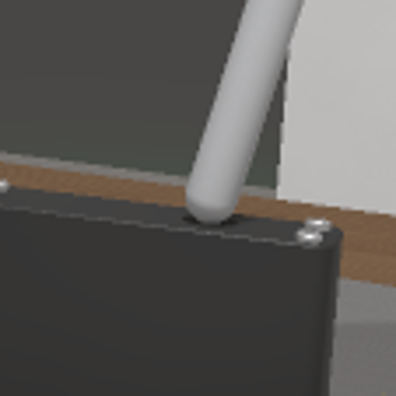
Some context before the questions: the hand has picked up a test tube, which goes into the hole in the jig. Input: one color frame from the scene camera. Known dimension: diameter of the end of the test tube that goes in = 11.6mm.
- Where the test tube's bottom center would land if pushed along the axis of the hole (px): [203, 222]
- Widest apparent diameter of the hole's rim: 57 px
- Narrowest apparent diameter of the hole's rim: 11 px
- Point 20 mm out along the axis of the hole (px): [217, 133]
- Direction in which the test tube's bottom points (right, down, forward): [-0.27, 0.95, 0.17]

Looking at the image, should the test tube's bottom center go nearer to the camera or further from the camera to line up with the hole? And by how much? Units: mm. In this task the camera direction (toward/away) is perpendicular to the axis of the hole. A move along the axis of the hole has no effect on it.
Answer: Unclear from this view: somewhere between 12 mm nearer and 6 mm further. A closer look or another angle would help.
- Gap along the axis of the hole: 0 mm
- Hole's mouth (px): [210, 220]
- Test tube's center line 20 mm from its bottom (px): [230, 137]
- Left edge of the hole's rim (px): [181, 218]
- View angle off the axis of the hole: 79°
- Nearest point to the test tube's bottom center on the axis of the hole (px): [210, 219]

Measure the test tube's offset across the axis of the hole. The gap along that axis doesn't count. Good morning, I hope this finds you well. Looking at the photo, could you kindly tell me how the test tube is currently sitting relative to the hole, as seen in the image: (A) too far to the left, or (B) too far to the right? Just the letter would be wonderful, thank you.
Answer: A

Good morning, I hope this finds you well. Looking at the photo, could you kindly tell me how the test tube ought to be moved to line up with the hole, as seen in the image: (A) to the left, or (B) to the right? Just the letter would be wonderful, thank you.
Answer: B
